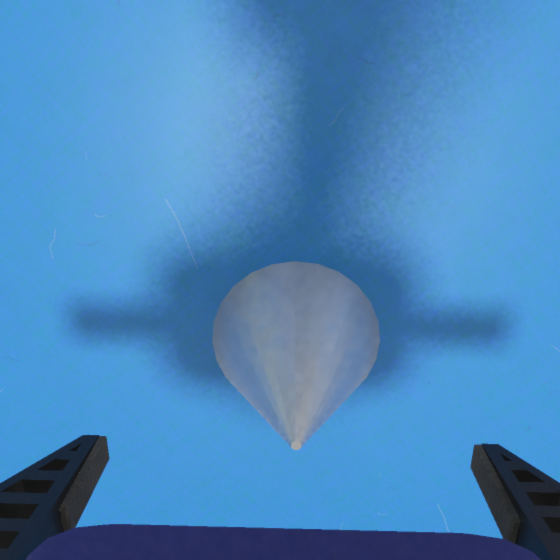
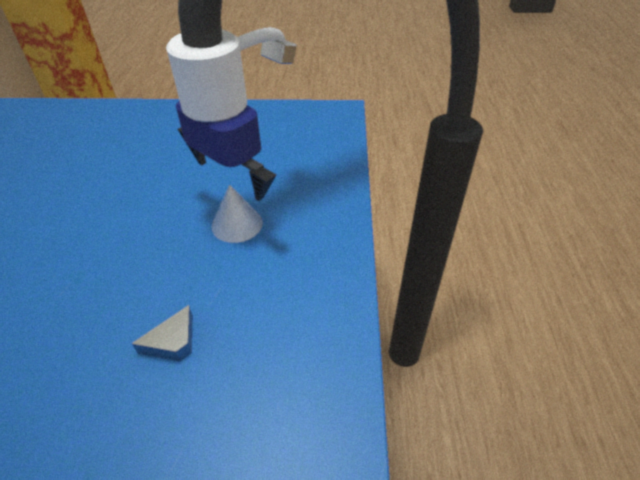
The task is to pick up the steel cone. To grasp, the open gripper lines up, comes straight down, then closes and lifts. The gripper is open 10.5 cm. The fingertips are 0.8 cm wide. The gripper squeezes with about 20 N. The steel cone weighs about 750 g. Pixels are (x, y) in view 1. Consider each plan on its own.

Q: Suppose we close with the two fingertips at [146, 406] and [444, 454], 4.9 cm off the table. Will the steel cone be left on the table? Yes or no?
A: Yes

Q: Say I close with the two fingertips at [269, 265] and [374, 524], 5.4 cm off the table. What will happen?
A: It slips out as the fingers close.
